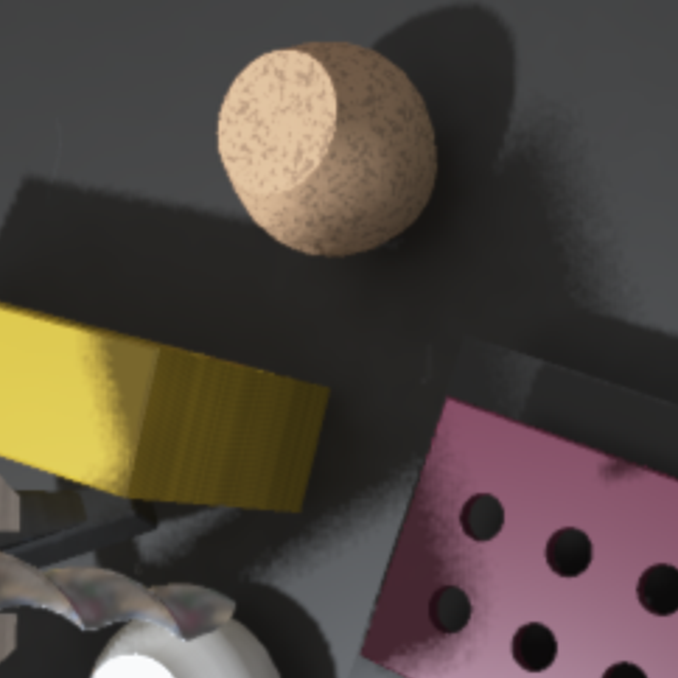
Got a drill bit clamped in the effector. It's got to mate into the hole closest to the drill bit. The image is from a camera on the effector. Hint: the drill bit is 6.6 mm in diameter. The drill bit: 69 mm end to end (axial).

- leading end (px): [214, 617]
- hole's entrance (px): [449, 609]
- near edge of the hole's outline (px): [471, 608]
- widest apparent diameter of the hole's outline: 49 px
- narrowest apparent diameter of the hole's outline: 43 px
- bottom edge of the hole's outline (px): [450, 633]
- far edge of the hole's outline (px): [428, 610]
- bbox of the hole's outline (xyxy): [428, 585, 471, 633]
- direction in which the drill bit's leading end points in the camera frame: [0.50, 0.10, 0.86]
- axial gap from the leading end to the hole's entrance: 54.1 mm
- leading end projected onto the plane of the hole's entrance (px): [429, 610]
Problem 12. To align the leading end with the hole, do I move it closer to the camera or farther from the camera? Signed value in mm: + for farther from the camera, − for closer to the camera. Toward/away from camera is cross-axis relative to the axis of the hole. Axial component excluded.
-3.5
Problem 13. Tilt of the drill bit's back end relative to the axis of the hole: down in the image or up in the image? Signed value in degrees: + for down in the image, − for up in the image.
-5.9
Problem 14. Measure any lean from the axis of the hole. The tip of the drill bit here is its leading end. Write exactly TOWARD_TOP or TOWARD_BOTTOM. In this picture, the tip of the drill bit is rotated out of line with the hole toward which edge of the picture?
TOWARD_BOTTOM
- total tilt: 6.0°
